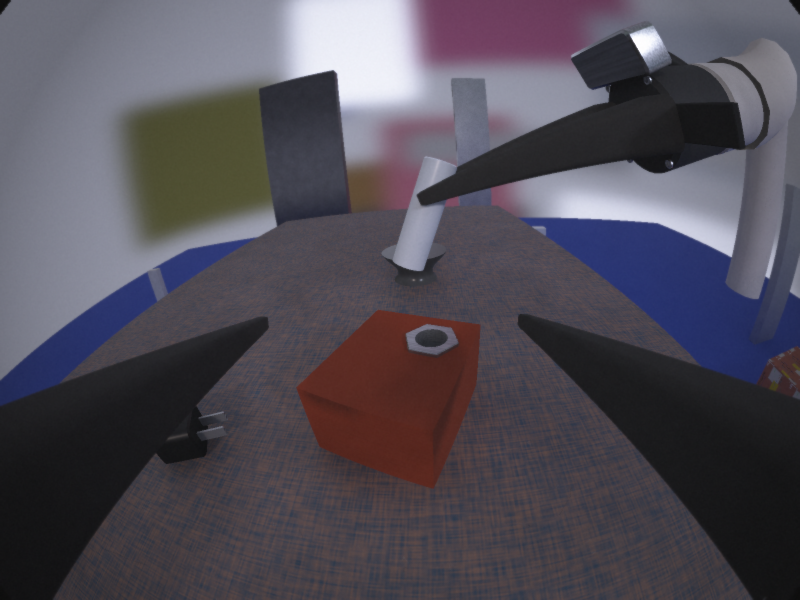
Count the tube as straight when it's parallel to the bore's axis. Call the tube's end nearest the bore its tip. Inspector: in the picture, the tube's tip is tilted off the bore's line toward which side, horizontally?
Left
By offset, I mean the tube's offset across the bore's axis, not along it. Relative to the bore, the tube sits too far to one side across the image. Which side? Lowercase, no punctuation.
left
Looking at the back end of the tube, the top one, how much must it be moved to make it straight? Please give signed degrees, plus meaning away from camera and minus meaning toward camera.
-4°
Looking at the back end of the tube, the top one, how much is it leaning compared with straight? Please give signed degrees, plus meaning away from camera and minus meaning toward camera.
+4°
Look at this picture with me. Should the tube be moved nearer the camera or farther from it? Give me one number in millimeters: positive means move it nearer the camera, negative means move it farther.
+4.3 mm
